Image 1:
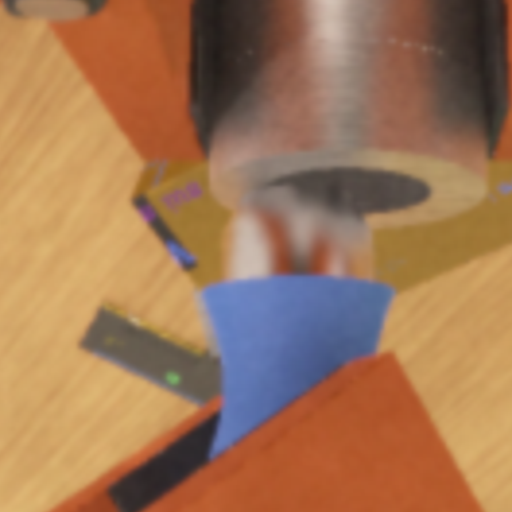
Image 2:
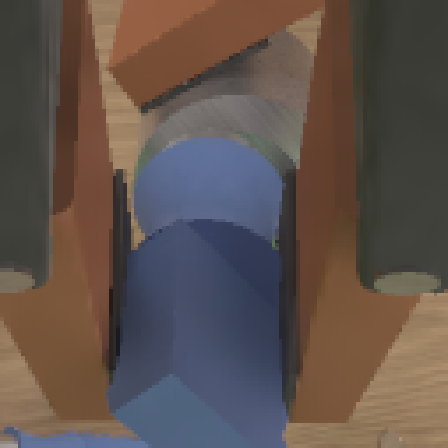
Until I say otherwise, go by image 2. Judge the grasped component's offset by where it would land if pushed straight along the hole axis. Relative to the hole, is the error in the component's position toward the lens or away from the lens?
Toward the lens

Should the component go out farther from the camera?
Yes

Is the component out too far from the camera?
No

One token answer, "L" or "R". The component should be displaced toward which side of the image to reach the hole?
R

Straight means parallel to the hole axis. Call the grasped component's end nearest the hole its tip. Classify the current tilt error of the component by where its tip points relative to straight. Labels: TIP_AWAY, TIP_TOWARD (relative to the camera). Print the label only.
TIP_TOWARD

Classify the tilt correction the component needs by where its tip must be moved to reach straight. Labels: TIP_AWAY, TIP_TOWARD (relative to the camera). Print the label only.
TIP_AWAY

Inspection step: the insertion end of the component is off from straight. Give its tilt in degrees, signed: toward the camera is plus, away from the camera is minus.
2°
